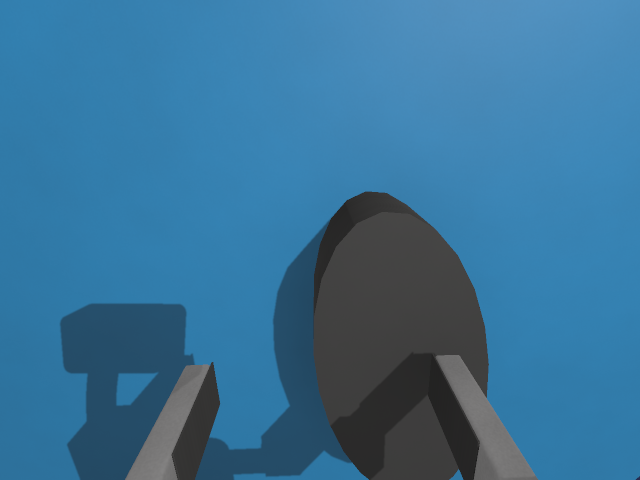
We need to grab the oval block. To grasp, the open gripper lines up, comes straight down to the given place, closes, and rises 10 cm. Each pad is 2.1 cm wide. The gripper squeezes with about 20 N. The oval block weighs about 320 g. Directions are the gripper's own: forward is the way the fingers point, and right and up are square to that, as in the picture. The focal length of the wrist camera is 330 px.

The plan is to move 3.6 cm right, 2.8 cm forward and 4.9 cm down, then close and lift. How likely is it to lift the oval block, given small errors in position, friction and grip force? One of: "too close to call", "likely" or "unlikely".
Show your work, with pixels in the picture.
Open fingertips: (312, 415) and (473, 408)
Their height above the table: 2.1 cm
Way in: clear.
The fingers overlap it by 1.9 cm from their tips.
Width at the pads: 6.8 cm
Once gripped, the pads press on it about 10° from head-on.
Weight: about 320 g
Center of mass: (392, 348), 4.0 cm horizontally from the middle of where it's gripped
The pads can hold that.
Answer: likely

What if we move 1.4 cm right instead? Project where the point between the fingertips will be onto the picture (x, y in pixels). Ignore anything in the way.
(358, 377)

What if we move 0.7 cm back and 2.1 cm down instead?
(325, 435)
